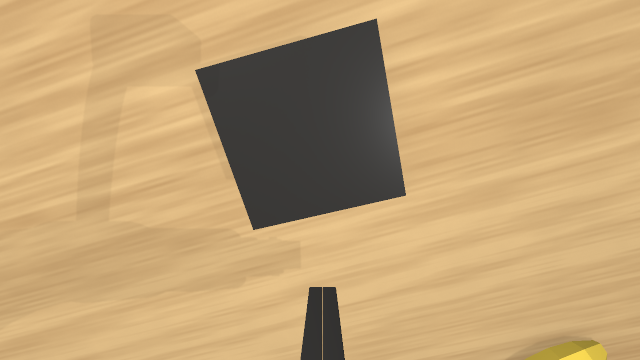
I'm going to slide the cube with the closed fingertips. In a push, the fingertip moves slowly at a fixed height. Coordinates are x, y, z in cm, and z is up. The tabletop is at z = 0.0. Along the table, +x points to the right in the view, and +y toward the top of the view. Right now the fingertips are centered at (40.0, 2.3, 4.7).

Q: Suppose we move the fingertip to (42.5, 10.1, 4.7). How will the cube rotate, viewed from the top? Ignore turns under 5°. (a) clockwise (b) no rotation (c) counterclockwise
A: c

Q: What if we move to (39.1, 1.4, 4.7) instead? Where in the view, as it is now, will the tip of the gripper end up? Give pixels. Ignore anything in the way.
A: (304, 315)

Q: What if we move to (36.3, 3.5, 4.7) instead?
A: (249, 283)

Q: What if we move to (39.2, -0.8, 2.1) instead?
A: (309, 312)

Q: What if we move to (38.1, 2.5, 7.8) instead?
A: (275, 355)
